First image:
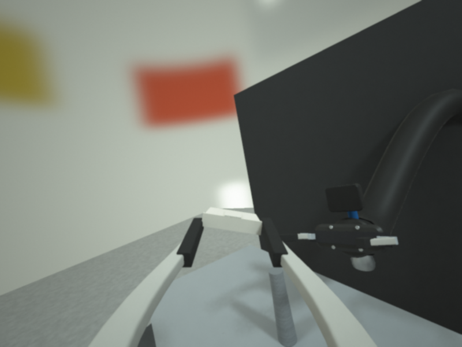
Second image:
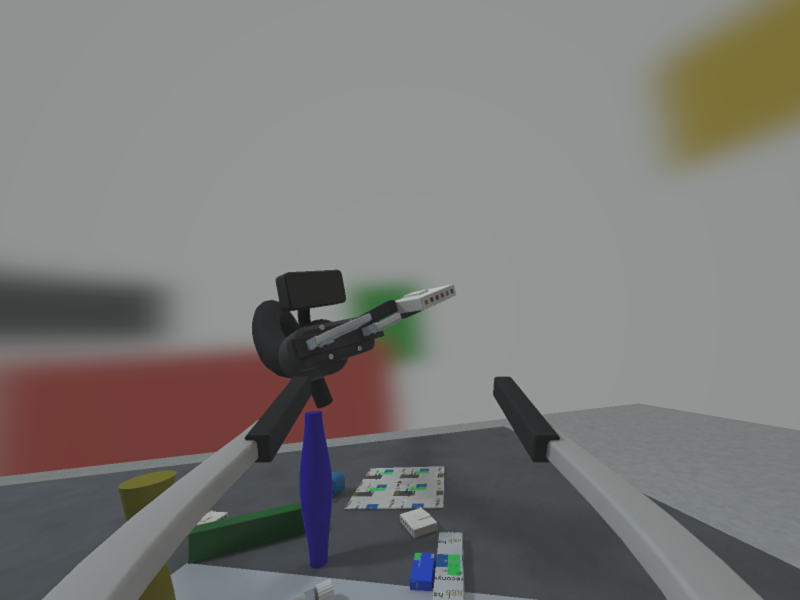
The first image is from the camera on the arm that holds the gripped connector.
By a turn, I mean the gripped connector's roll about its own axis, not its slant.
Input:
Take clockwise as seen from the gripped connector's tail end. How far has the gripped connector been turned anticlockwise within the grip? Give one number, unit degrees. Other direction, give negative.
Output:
-9

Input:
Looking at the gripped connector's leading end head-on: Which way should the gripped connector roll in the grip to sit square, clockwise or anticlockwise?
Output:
clockwise
